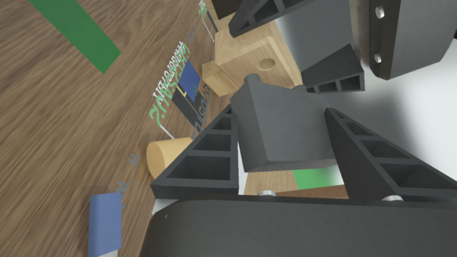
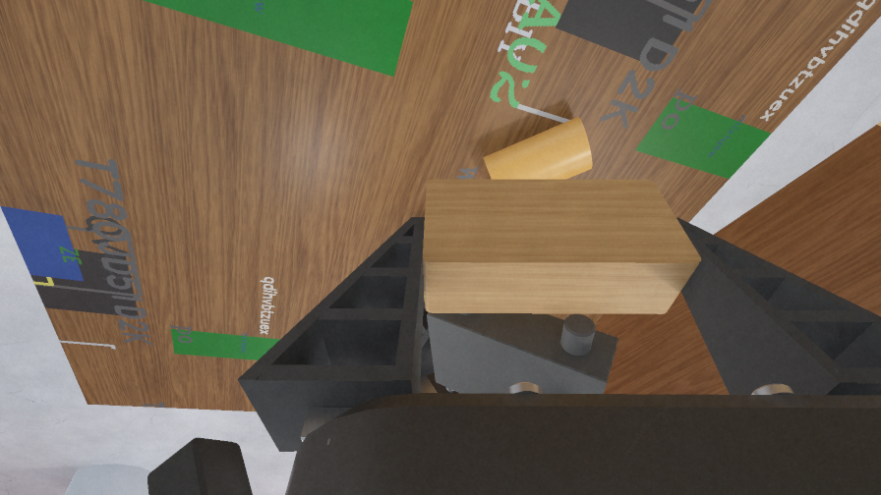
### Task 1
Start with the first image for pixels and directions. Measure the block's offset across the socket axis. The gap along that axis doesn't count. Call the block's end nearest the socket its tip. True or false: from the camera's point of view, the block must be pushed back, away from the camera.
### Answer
True
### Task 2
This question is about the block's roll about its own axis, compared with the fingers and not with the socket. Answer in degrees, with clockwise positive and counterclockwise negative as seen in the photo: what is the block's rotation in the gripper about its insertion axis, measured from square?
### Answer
+28°
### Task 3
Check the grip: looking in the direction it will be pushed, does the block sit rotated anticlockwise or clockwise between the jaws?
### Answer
It sits rotated clockwise between the jaws.
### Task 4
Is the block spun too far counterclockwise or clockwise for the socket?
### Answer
Counterclockwise
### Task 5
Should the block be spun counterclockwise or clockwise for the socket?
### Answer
Clockwise
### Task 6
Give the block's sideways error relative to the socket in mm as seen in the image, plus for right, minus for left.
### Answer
-1.0 mm
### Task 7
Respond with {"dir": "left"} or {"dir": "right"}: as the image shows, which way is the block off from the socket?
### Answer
{"dir": "left"}
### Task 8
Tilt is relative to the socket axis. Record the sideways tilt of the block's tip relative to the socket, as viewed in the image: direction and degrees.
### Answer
Left, 8°
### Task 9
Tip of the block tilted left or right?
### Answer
Left
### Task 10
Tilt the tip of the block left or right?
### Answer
Right
